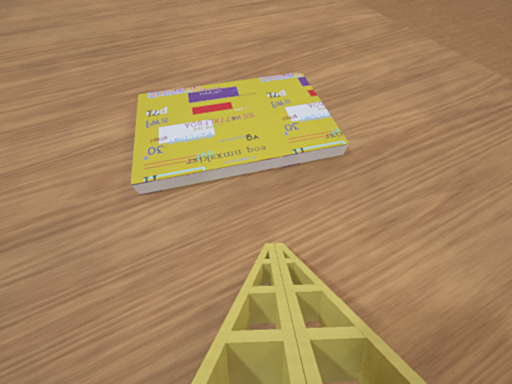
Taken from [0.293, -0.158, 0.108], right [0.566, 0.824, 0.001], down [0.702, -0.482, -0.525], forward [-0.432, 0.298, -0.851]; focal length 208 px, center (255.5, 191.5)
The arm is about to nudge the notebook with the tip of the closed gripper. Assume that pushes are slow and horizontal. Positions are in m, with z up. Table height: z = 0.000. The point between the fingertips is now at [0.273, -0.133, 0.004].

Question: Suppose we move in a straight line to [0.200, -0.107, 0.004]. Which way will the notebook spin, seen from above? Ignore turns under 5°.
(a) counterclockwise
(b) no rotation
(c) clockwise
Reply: b

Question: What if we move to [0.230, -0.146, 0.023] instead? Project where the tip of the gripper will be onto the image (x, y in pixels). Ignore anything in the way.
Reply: [204, 182]

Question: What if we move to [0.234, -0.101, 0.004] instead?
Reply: [277, 170]

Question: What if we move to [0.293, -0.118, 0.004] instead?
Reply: [322, 266]

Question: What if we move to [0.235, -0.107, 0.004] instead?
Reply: [269, 175]
